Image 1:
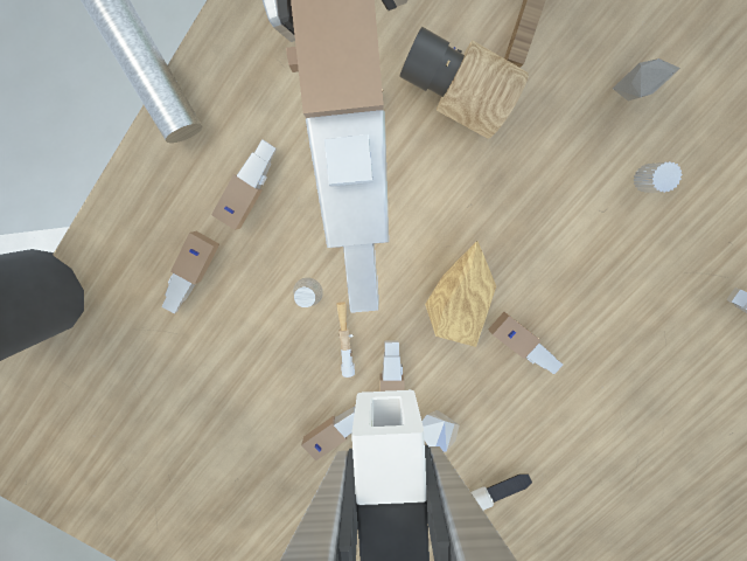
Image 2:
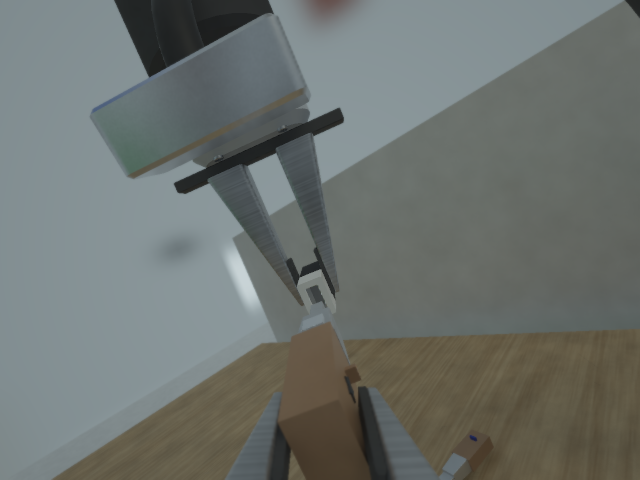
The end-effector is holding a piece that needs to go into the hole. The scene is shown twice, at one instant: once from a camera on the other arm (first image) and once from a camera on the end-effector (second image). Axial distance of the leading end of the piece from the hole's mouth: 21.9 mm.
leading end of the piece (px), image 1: [365, 306]
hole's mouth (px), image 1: [386, 410]
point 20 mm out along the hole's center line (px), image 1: [381, 314]
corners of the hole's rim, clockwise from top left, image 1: [372, 397], [399, 396], [403, 424], [371, 425]
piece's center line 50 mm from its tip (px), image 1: [340, 43]
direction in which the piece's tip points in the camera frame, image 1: [0.09, 0.99, 0.11]
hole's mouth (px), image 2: [316, 299]
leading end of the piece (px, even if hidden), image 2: [321, 315]
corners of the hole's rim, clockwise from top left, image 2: [305, 289], [317, 285], [327, 308], [316, 313]
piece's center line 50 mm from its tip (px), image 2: [325, 387]
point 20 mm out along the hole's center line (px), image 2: [315, 315]
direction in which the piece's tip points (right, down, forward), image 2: [-0.01, -0.18, 0.98]
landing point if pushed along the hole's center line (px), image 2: [322, 297]
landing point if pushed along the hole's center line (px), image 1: [372, 410]

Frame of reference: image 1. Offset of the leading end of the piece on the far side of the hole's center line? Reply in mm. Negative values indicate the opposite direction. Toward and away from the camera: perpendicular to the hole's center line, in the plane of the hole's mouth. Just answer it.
0.3

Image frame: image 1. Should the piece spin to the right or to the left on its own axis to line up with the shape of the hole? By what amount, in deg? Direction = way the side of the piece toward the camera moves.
right, 1°

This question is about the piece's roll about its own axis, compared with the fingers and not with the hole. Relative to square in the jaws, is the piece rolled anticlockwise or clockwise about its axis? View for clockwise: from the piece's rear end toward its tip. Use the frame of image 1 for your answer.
anticlockwise

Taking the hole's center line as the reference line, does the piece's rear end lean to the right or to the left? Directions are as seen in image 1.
left

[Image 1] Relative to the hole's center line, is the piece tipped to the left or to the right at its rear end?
left
